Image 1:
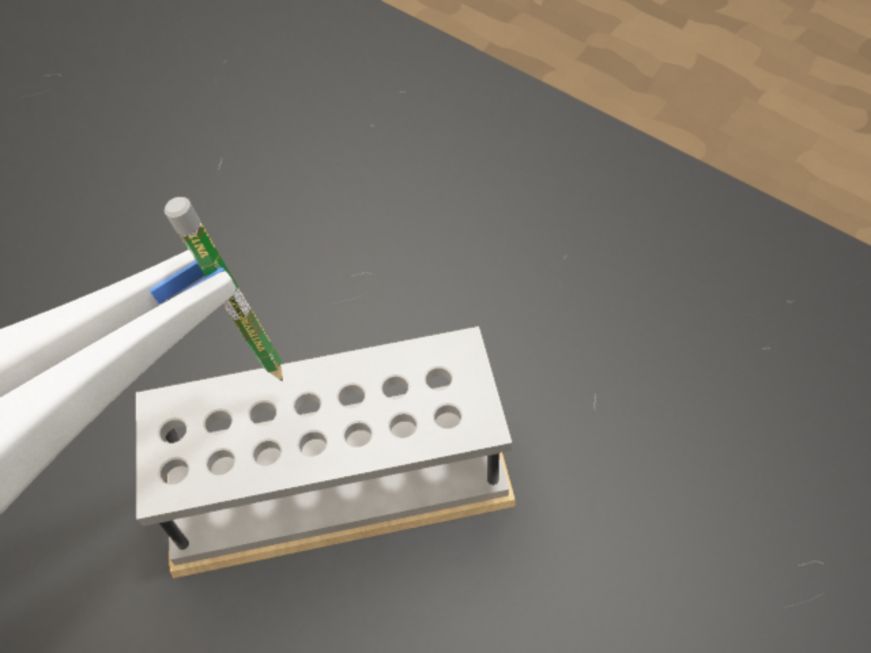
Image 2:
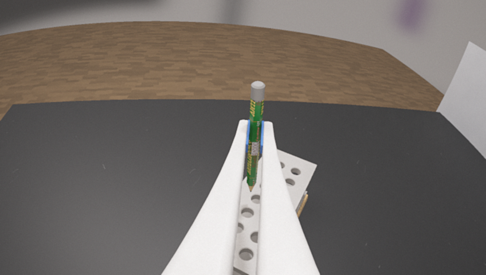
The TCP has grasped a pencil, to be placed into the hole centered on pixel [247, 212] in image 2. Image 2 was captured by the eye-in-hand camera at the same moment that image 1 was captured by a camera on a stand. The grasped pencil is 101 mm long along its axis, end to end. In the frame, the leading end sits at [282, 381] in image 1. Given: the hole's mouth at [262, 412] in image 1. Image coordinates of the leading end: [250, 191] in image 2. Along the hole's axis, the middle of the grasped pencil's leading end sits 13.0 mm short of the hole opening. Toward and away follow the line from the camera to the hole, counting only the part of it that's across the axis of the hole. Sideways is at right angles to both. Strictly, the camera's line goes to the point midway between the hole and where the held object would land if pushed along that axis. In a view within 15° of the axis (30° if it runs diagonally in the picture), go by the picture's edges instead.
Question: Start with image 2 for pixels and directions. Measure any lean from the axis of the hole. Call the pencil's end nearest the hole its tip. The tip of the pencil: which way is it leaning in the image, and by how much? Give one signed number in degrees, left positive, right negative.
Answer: -3°
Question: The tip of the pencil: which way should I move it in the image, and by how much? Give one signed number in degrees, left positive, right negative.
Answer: 3°
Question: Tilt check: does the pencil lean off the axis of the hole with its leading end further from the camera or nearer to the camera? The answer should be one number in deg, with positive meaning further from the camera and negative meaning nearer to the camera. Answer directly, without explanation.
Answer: +6
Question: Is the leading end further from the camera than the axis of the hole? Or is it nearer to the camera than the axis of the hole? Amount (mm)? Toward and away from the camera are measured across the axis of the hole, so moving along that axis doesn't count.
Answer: 11.5 mm further
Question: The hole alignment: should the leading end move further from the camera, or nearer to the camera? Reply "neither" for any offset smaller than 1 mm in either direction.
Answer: nearer
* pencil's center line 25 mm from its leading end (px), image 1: [261, 345]
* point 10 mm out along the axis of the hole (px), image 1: [257, 399]
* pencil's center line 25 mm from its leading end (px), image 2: [252, 172]
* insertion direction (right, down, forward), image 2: [-0.09, 0.80, 0.59]
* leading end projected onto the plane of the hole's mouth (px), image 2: [249, 201]
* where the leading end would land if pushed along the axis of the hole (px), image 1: [288, 398]
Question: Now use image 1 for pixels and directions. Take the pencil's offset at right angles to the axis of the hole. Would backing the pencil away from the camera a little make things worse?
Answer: Yes
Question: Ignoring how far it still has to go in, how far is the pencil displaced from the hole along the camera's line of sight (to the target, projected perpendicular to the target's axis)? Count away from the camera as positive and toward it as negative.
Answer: +2.0 mm
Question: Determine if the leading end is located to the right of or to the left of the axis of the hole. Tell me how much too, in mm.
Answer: 11.3 mm right
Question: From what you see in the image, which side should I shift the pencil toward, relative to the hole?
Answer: The left
